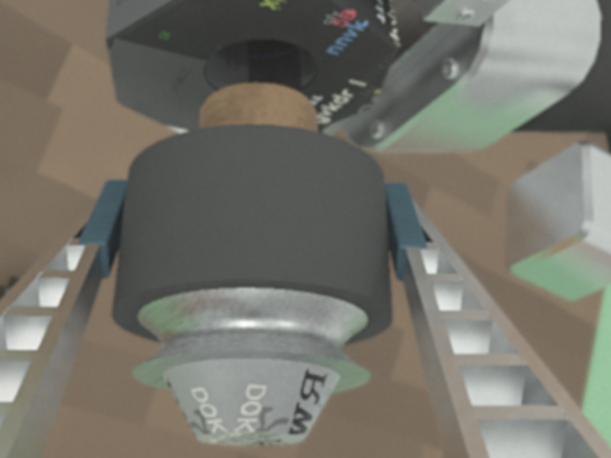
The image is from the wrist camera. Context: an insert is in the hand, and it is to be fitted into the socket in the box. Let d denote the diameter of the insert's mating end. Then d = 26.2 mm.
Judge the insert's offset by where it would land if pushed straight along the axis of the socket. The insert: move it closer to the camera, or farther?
Farther
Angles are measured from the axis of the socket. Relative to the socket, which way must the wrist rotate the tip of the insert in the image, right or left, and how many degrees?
Left, 3 degrees
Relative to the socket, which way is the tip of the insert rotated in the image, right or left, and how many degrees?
Right, 3 degrees
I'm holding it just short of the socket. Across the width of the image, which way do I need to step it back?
To the right.
